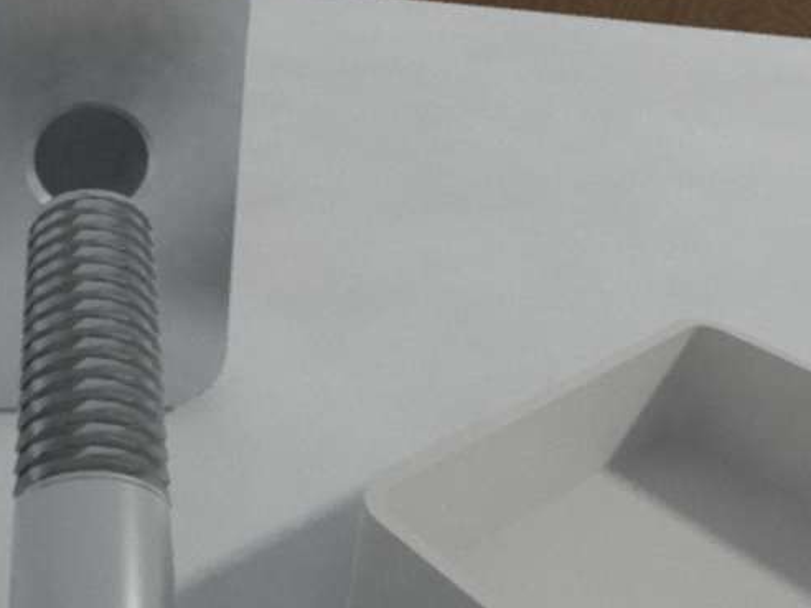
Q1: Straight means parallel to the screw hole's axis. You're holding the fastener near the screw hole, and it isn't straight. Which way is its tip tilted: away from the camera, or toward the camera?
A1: toward
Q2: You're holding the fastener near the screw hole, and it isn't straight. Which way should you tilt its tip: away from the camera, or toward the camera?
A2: away
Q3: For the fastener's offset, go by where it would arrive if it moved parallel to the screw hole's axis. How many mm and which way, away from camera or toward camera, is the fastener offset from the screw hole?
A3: 1 mm toward the camera.
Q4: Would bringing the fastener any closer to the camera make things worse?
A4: Yes
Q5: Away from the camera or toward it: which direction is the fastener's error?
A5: Toward the camera.
